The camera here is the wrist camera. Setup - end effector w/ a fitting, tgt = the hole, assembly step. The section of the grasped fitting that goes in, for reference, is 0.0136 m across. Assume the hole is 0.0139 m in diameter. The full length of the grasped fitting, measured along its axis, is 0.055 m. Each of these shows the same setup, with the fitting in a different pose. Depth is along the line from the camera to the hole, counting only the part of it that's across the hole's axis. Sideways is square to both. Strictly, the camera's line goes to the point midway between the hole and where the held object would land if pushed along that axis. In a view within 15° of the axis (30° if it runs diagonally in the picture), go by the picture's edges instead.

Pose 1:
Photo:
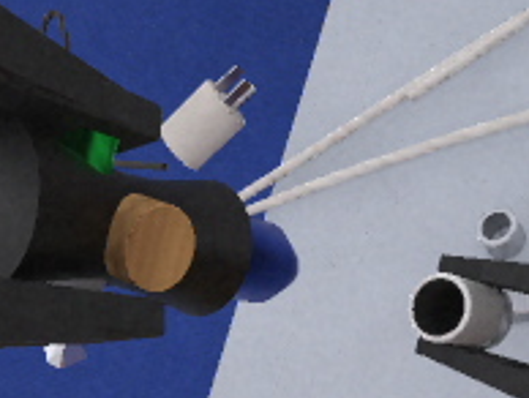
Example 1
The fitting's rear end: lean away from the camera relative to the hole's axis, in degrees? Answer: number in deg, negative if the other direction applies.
0
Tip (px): (282, 267)
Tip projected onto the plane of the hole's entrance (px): (451, 305)

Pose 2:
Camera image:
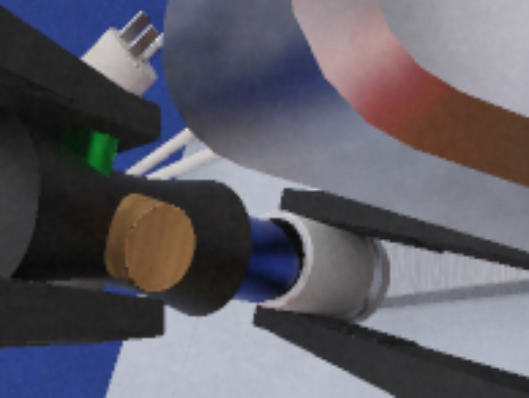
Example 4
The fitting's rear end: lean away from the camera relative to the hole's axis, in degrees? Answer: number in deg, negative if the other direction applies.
0
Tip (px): (282, 267)
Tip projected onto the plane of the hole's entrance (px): (292, 269)

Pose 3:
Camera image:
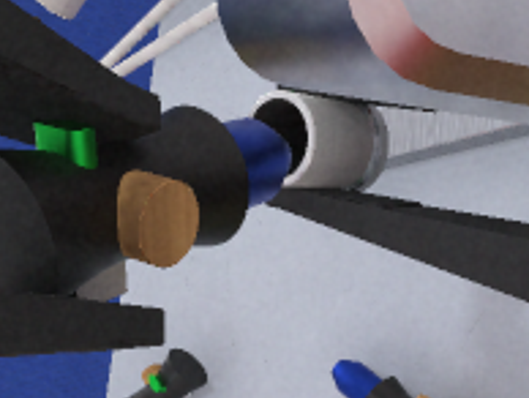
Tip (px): (273, 154)
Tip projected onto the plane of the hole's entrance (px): (321, 158)

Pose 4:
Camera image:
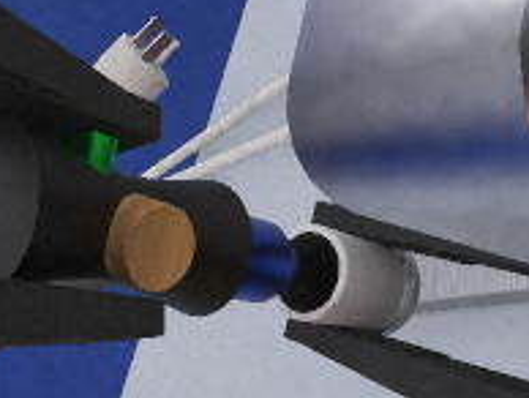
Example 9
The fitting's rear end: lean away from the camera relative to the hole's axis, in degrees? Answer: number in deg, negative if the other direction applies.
0
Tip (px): (282, 267)
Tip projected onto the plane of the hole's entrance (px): (305, 272)

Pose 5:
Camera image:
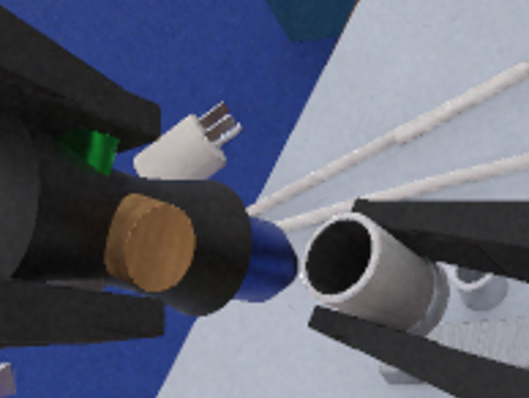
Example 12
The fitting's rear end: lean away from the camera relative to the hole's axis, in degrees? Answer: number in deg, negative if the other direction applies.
-7
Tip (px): (282, 267)
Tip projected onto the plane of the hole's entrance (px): (318, 287)

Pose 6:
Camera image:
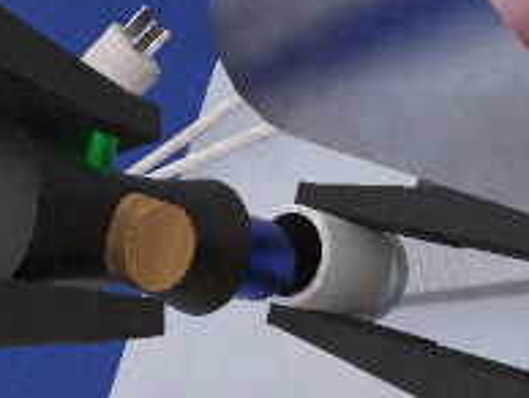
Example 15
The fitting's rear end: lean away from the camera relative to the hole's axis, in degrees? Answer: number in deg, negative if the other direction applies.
0
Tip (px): (282, 265)
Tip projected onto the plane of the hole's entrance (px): (285, 266)

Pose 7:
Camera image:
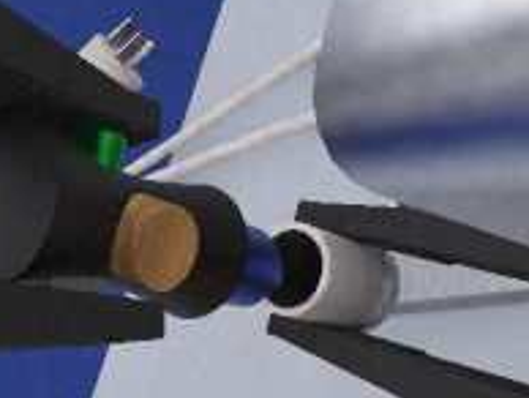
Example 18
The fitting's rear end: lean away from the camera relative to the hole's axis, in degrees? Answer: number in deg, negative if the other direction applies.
-3
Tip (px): (266, 273)
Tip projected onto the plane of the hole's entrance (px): (290, 279)

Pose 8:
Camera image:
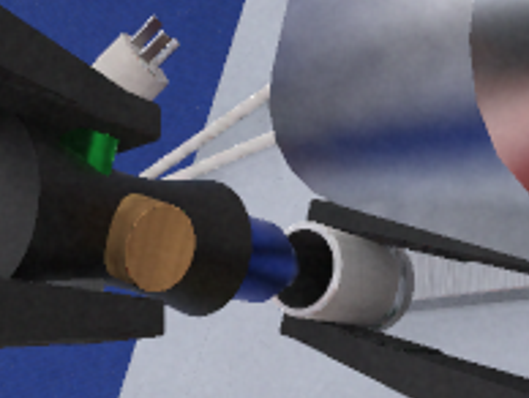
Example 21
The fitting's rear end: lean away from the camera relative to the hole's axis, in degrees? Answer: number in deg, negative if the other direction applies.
0
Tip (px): (282, 267)
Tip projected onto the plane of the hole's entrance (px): (308, 273)
